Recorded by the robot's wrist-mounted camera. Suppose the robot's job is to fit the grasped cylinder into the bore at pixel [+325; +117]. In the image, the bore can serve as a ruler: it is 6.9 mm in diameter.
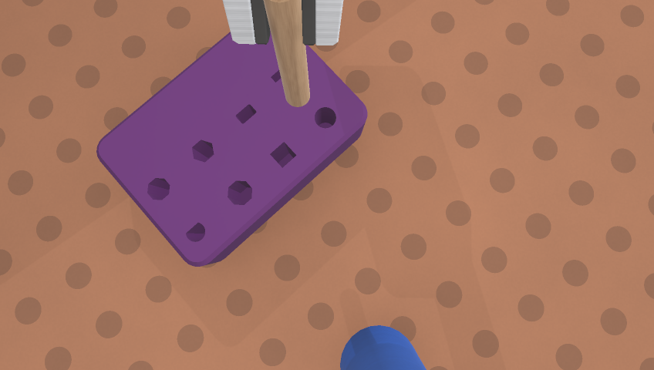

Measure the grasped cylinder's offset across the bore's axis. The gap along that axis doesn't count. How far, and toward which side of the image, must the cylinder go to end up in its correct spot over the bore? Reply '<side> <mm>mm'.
right 7mm
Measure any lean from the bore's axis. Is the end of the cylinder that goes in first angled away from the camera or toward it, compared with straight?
toward
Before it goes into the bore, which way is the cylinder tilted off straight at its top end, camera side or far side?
Far side
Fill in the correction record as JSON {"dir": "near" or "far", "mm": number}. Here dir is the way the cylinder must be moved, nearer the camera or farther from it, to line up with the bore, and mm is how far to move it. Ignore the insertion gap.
{"dir": "near", "mm": 1}
